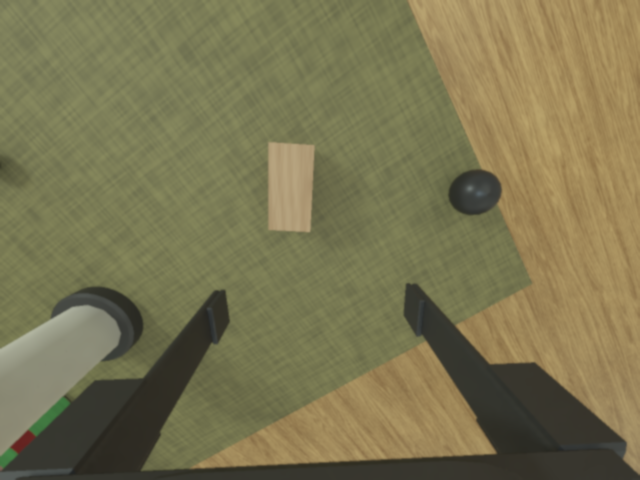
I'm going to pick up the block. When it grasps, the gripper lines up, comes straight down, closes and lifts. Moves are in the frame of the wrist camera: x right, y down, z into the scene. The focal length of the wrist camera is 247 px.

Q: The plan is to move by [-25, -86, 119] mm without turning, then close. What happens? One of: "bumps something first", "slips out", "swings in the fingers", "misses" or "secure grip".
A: secure grip

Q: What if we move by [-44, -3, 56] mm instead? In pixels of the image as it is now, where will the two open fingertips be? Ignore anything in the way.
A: [197, 282] and [320, 277]

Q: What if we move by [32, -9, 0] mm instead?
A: [290, 287] and [465, 281]
